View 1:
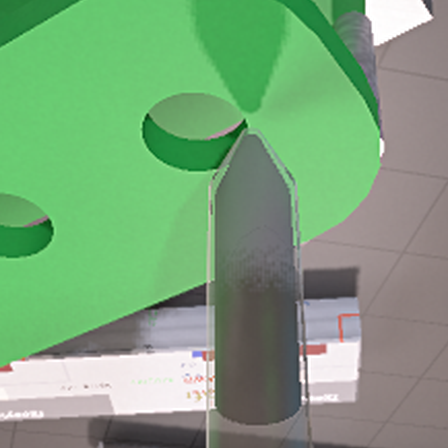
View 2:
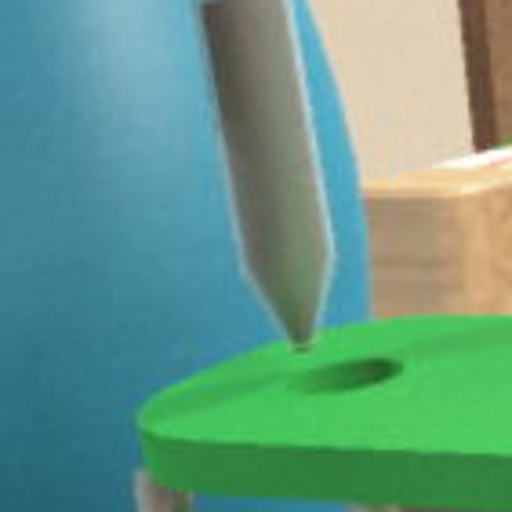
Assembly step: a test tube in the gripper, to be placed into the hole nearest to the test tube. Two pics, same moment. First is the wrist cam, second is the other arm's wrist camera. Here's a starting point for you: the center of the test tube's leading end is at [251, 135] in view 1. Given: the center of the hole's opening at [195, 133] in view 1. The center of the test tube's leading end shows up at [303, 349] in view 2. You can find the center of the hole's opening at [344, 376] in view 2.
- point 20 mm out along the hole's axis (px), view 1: [188, 279]
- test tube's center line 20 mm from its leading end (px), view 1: [255, 285]
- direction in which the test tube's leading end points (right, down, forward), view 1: [-0.01, -0.80, 0.59]
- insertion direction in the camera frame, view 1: [0.01, -0.80, 0.60]
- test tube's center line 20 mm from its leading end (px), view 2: [266, 138]
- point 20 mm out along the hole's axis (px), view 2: [309, 163]
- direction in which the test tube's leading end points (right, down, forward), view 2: [0.14, 0.95, 0.27]
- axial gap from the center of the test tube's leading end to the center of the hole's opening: 2.0 mm
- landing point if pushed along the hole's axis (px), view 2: [307, 369]
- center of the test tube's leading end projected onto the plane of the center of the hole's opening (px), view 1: [251, 122]
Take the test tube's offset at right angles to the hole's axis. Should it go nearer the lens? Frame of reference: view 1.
No
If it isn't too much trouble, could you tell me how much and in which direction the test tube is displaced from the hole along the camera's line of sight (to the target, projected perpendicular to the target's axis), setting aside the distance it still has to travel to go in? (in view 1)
1.9 mm toward the camera
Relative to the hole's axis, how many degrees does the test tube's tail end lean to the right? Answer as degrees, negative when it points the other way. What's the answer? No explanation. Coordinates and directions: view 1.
1
